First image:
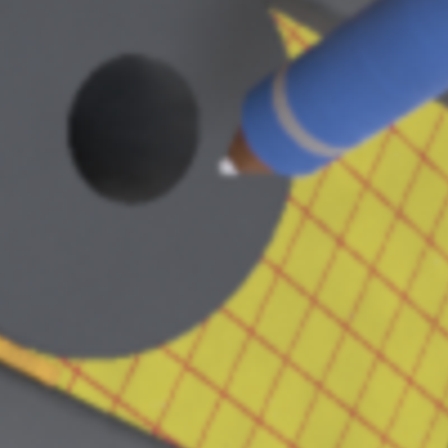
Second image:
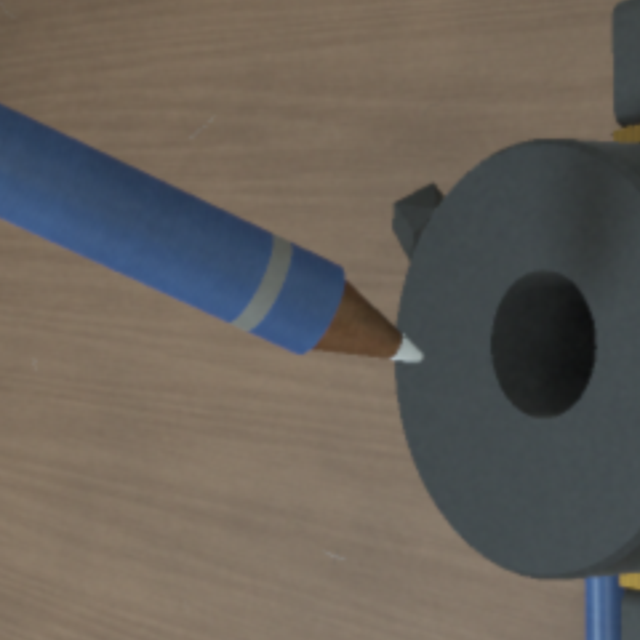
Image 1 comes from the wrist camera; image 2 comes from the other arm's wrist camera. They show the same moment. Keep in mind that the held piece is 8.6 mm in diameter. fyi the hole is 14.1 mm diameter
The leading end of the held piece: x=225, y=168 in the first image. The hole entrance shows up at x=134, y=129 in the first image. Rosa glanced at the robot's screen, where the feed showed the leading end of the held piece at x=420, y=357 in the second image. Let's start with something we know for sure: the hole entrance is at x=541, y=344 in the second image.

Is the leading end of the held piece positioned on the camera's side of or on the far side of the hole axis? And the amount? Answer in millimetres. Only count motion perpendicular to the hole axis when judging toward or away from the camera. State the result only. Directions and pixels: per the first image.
far side, 1.2 mm

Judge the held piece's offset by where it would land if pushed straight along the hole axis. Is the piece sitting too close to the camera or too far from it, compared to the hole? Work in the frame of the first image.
Too far

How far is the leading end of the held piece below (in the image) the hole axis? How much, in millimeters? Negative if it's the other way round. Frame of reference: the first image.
1.3

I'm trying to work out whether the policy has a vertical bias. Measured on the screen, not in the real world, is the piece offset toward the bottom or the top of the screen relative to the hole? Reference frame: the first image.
Bottom

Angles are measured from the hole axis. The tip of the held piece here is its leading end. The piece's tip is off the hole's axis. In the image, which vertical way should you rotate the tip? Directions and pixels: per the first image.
Up
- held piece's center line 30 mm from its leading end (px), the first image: x=415, y=40
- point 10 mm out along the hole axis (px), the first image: x=187, y=142
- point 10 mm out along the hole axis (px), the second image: x=455, y=345
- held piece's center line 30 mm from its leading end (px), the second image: x=119, y=216
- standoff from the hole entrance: 15.1 mm
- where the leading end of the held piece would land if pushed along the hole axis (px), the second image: x=552, y=355
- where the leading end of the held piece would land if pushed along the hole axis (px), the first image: x=142, y=145

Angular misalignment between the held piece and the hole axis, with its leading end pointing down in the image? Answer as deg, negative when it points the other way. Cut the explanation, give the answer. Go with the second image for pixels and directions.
24
